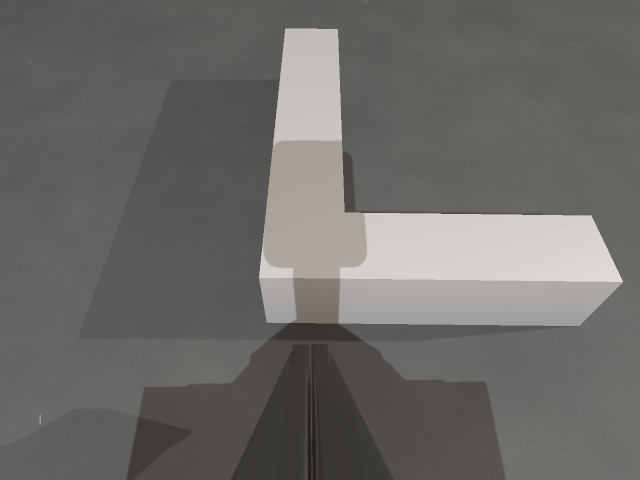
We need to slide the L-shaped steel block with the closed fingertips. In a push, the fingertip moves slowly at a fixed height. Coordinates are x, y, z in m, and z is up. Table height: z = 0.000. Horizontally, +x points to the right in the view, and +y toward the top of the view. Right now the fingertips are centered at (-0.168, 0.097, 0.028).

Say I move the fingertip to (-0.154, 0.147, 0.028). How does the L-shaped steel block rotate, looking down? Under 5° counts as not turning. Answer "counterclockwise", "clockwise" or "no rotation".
no rotation

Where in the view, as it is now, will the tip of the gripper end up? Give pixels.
(349, 240)

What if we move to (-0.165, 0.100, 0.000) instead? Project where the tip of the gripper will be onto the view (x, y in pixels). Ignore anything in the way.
(320, 391)
